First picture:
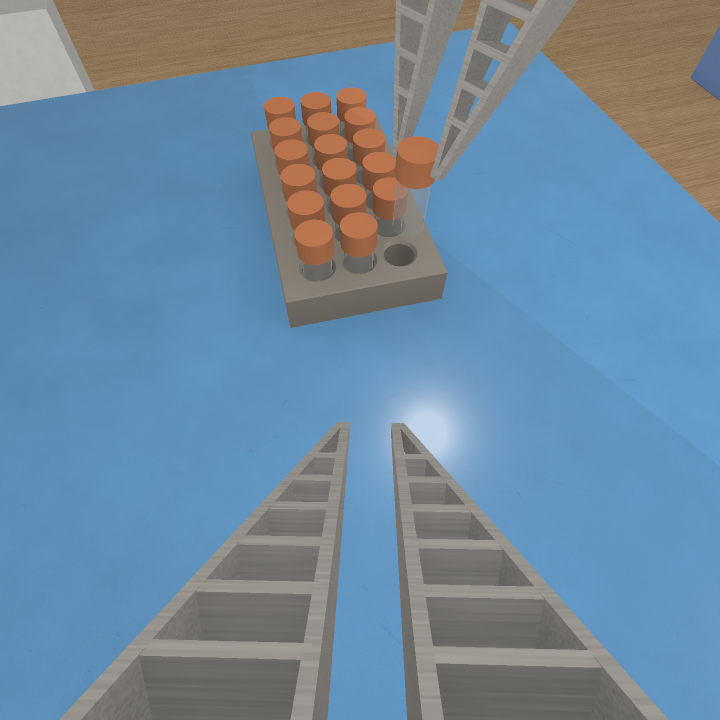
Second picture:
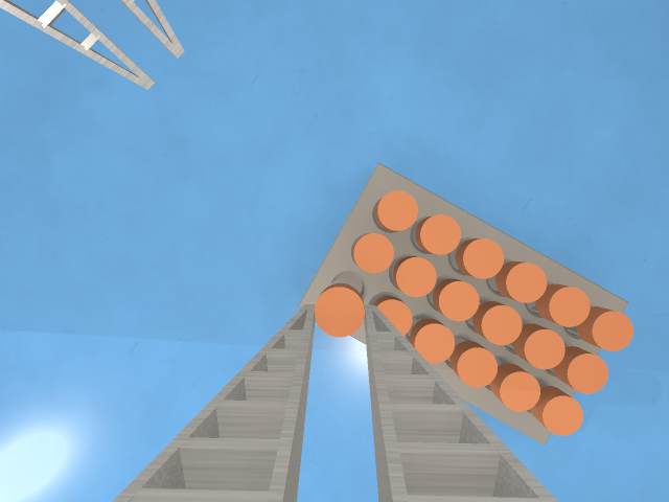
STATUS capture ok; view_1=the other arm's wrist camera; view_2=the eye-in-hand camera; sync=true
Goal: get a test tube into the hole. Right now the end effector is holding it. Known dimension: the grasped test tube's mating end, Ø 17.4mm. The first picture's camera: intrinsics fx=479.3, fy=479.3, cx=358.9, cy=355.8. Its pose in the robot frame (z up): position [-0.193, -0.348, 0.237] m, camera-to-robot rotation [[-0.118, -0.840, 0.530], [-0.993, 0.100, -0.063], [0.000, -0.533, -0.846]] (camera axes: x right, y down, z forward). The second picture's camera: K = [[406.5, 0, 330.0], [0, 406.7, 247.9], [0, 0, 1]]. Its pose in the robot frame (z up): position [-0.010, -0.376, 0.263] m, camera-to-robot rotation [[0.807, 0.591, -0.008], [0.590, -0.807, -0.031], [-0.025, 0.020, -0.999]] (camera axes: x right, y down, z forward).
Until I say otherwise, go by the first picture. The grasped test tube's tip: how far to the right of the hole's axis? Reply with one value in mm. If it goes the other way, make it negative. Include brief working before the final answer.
Tip at [407, 226], hole at [399, 252]
Gap along the axis ≈ 23.1 mm
Pushed straight in, it lands at [404, 255]
Its miss has a component of 5.4 px to the right
Scale that way ≈ 1.66 px/mm
Offset = 5.4 / 1.66 = 3.3 mm
=> 3.3

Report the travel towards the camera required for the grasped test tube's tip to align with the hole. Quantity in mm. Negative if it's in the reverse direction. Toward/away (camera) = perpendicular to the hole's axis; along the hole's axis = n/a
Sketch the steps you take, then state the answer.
Tip at [407, 226], hole at [399, 252]
Gap along the axis ≈ 23.1 mm
Pushed straight in, it lands at [404, 255]
Its miss has a component of 2.4 px nearer to the camera
Scale that way ≈ 1.21 px/mm
Offset = 2.4 / 1.21 = 2.0 mm
=> -2.0
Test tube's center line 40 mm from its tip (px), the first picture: [416, 165]
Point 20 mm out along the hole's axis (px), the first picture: [401, 227]
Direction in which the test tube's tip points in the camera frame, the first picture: [-0.02, 0.51, 0.86]
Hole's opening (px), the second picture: [348, 289]
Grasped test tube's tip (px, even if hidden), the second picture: [342, 295]
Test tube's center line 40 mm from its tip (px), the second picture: [340, 308]
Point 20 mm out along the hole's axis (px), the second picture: [349, 293]
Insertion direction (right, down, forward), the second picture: [0.02, -0.02, 1.00]
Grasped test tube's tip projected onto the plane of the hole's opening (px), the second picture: [342, 290]

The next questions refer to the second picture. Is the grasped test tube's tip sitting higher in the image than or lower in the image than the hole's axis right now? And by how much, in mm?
Lower, 0.6 mm

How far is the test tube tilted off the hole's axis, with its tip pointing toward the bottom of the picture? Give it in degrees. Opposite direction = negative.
0
